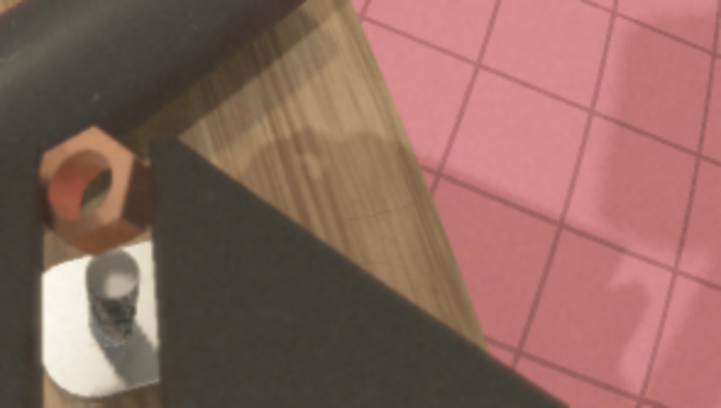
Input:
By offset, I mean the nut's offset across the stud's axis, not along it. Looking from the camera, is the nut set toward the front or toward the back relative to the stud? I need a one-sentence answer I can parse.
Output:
It is set toward the back.
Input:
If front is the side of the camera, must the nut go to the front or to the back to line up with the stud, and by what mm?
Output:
To the front, 3 mm.
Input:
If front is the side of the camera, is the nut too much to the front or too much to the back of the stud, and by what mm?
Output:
Too much to the back, 3 mm.
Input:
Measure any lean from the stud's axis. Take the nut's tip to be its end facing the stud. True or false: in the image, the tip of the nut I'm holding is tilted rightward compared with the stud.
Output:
True
